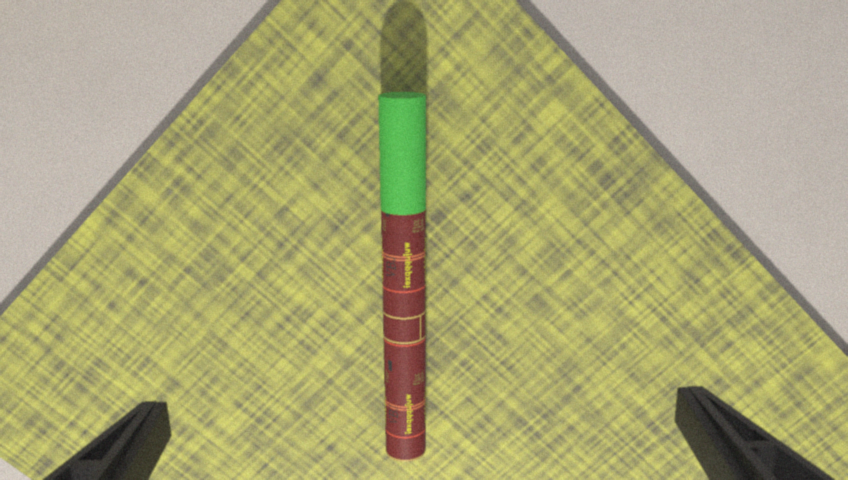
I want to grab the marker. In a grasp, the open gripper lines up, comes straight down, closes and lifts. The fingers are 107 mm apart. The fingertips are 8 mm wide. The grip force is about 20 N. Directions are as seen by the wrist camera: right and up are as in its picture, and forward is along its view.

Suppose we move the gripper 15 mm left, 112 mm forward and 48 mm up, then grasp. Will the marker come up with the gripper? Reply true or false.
true

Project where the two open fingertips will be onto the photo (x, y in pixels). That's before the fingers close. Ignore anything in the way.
[232, 211] and [532, 203]

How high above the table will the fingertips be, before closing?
7 mm

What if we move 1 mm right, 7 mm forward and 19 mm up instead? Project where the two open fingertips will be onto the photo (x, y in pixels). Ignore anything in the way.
[184, 323] and [667, 310]

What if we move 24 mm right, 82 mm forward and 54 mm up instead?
[330, 187] and [666, 178]

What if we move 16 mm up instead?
[170, 342] and [675, 329]

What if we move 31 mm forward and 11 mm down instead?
[210, 434] and [634, 422]
